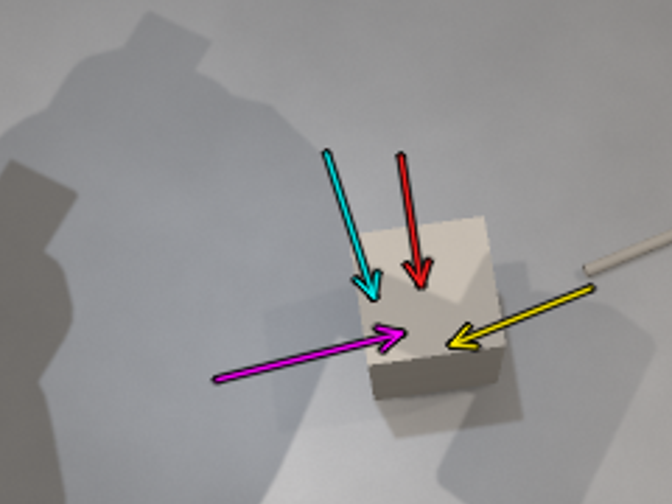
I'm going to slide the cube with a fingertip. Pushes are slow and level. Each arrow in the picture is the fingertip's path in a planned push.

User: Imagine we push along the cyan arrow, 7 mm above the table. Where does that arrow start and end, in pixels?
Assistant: From (326, 152) to (373, 297)

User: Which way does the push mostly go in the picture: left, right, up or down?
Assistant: down

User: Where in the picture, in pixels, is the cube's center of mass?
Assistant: (426, 312)

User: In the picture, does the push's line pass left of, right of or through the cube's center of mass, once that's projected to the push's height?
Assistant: Left of it

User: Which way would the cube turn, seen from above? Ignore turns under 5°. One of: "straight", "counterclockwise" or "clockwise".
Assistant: counterclockwise
